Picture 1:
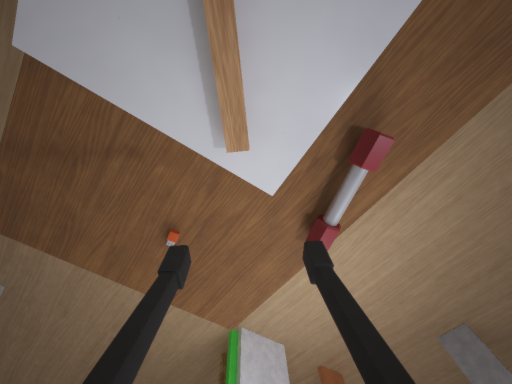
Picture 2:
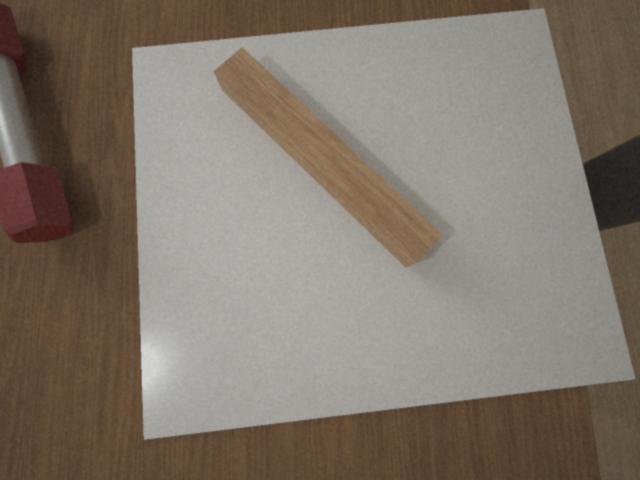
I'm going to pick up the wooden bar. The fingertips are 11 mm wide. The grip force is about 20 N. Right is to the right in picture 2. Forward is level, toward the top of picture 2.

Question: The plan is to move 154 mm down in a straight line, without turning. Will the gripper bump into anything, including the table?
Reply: No
